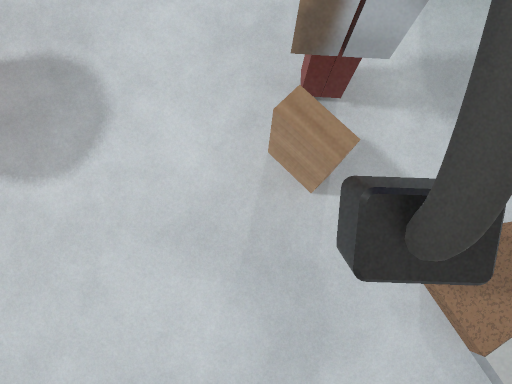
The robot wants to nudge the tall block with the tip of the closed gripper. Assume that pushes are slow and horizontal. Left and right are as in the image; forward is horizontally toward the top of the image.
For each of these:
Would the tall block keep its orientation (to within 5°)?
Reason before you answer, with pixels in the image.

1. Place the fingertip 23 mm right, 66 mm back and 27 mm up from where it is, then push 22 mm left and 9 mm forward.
Center of mass: (306, 146)
Path: (380, 175) to (337, 158)
The line of the push goes through the center of mass.
That leaves almost no lever to turn it.
Answer: Yes
